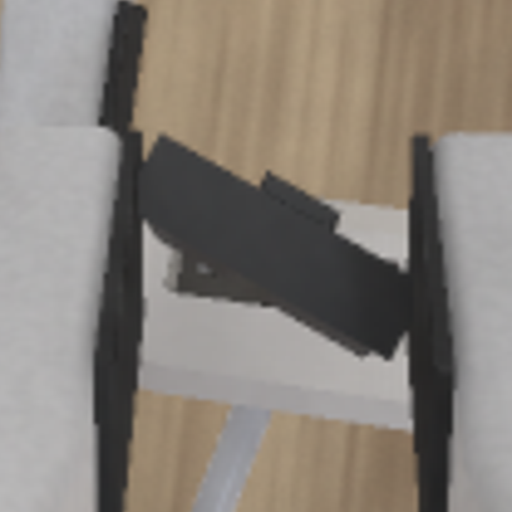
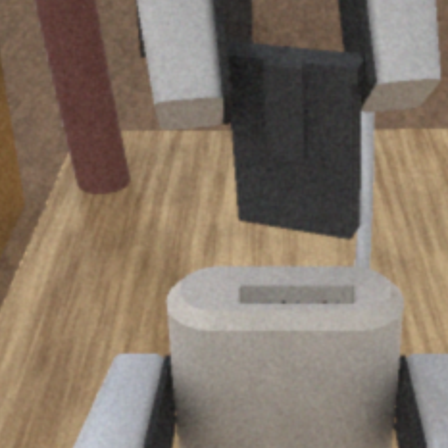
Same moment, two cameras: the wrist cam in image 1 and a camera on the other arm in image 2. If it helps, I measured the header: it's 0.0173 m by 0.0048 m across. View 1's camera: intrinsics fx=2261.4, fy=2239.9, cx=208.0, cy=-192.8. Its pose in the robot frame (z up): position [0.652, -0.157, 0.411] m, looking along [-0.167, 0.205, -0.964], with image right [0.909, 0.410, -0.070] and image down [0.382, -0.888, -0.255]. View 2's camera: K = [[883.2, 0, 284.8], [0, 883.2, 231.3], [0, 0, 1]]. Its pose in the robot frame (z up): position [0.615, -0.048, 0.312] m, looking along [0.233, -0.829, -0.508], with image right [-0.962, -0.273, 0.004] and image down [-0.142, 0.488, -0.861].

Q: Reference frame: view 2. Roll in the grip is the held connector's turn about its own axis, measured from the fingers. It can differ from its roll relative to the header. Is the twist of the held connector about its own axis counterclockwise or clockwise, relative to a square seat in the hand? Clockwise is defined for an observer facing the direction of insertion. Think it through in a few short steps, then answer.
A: Across its leading end, its midline runs from (243, 214) to (356, 233)
Square in the fingers, that would run from (238, 229) to (358, 217)
So it's rolled about 29° clockwise
Answer: Clockwise
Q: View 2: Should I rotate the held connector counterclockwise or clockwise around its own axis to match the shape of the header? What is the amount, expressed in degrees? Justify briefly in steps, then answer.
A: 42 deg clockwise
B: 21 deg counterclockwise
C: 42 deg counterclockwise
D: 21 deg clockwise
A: Across its leading end, its midline runs from (243, 214) to (356, 233)
Matched to the header, that would run from (238, 225) to (359, 221)
So it's rolled about 21° clockwise
Answer: B
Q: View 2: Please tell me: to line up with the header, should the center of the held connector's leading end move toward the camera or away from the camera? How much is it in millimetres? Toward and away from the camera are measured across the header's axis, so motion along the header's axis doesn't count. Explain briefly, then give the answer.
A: Leading end at (298, 223), header at (297, 294)
Gap along the axis ≈ 11.9 mm
Pushed straight in, it lands at (298, 294)
Its miss has a component of 0.1 px away from the camera
Scale that way ≈ 3.77 px/mm
Offset = 0.1 / 3.77 = 0.0 mm
Answer: 0.0 mm
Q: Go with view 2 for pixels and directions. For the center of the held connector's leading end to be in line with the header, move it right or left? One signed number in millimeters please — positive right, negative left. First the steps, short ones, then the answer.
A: Leading end at (298, 223), header at (297, 294)
Gap along the axis ≈ 11.9 mm
Pushed straight in, it lands at (298, 294)
Its miss has a component of 1.0 px right
Scale that way ≈ 6.79 px/mm
Offset = 1.0 / 6.79 = 0.1 mm
Answer: -0.1
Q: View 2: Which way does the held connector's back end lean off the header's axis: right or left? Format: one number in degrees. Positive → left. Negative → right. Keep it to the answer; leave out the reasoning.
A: 2
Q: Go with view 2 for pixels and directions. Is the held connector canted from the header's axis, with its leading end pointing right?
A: Yes
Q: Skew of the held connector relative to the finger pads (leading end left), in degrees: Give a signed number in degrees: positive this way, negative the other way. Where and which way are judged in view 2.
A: 0
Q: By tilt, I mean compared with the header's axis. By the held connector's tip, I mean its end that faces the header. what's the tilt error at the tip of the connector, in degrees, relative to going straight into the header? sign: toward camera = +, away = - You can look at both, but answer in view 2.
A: -2°
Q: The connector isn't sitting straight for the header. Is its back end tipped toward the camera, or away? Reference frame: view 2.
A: Toward
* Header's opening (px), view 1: (282, 276)
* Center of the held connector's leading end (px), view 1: (273, 270)
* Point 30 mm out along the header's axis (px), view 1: (264, 259)
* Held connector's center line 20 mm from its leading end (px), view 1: (274, 250)
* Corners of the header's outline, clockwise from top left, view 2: (239, 285), (354, 285), (357, 303), (237, 303)
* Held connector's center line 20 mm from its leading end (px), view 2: (294, 90)
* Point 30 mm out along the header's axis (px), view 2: (298, 102)
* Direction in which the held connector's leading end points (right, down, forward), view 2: [0.04, 0.85, 0.52]
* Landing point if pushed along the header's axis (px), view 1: (280, 276)
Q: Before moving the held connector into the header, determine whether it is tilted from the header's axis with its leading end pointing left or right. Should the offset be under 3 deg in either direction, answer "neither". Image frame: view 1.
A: neither
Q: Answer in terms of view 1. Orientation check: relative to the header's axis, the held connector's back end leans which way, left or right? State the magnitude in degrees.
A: Right, 2 deg
